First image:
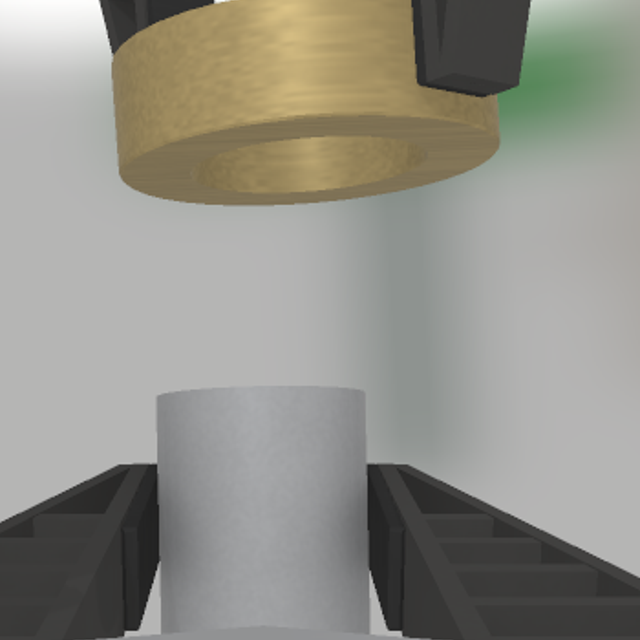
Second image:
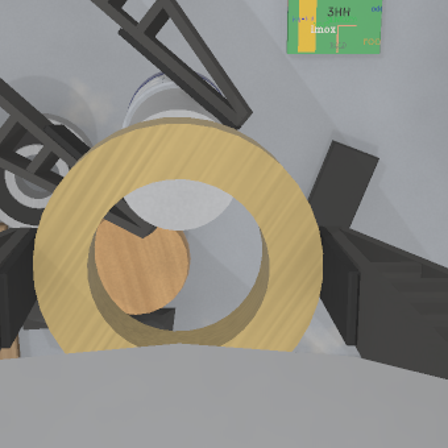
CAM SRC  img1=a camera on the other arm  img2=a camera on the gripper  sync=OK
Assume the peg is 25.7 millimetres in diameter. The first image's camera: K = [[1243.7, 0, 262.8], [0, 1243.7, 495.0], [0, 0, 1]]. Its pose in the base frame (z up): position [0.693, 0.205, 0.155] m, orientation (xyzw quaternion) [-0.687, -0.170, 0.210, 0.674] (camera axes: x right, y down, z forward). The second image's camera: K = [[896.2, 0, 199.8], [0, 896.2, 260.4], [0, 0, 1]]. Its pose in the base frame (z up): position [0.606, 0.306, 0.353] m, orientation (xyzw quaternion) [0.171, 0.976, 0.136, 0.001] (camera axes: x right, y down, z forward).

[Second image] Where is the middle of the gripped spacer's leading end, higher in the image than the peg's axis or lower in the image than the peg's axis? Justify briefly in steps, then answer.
Leading end at (178, 251), peg at (178, 171)
Gap along the axis ≈ 29.5 mm
Pushed straight on, it lands at (178, 211)
Its miss has a component of 40.4 px down in the image
Scale that way ≈ 4.64 px/mm
Offset = 40.4 / 4.64 = 8.7 mm
Answer: Lower
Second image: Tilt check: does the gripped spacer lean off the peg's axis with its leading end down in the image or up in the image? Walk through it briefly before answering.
Leading end at (178, 251)
10 mm back along its center line: (178, 264)
If it were straight, that would be at (178, 268)
The difference has a component of 3.4 px up in the image
At about 5.61 px/mm, that's 3.4 / 5.61 = 0.6 mm
Its tail end leans asin(0.6 / 10) = 3° that way, so its leading end points down in the image
Answer: Down
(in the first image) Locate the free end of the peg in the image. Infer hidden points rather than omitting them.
(260, 395)
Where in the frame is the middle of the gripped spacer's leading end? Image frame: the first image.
(308, 167)
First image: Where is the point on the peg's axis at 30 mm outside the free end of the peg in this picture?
(255, 152)
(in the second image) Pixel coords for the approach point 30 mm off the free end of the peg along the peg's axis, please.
(178, 205)
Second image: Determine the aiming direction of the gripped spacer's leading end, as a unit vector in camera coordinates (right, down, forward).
[-0.02, -0.24, 0.97]
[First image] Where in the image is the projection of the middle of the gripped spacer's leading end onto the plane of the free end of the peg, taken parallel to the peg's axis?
(313, 397)
